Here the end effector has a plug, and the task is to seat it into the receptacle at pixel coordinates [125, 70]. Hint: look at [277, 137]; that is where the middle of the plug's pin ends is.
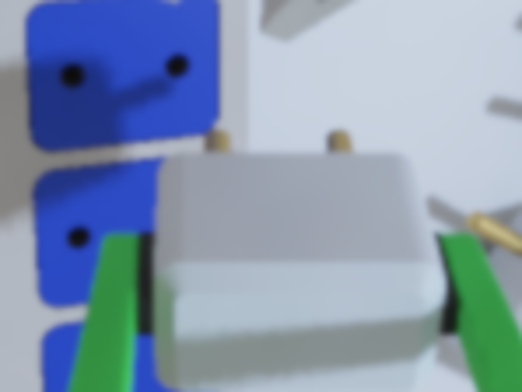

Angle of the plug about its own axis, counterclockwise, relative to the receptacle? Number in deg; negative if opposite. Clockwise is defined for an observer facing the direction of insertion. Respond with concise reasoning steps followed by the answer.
Across its tip, its midline runs from [204, 137] to [351, 137]
Matched to the receptacle, that would run from [204, 136] to [351, 139]
So it's rolled about 2° counterclockwise
So: 2
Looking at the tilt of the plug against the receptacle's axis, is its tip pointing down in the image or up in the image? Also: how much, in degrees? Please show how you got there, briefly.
Tip at [277, 137]
30 mm back along its center line: [290, 266]
If it were straight, that would be at [352, 217]
The difference has a component of 47.8 px down in the image
At about 6.66 px/mm, that's 47.8 / 6.66 = 7.2 mm
Its rear end leans asin(7.2 / 30) = 14° that way, so its tip points up in the image
So: Up, 14°
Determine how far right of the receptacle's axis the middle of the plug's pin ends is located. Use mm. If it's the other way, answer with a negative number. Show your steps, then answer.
Tip at [277, 137], receptacle at [125, 70]
Gap along the axis ≈ 31.7 mm
Pushed straight in, it lands at [218, 75]
Its miss has a component of 93.3 px right
Scale that way ≈ 5.41 px/mm
Offset = 93.3 / 5.41 = 17.2 mm
So: 17.2
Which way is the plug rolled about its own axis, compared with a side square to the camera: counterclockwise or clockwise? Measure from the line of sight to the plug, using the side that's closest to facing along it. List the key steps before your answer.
Across its tip, its midline runs from [204, 137] to [351, 137]
Square to the camera, that would run from [204, 144] to [351, 131]
So it's rolled about 7° clockwise
So: Clockwise
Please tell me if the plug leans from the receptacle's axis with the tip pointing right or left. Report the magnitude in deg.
Right, 16°
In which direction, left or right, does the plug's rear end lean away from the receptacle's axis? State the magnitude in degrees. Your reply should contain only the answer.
Left, 16°
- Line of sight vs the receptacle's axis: 22°
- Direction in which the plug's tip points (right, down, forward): [0.00, -0.52, 0.86]
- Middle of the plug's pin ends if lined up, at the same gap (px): [172, 134]
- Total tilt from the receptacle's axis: 21°
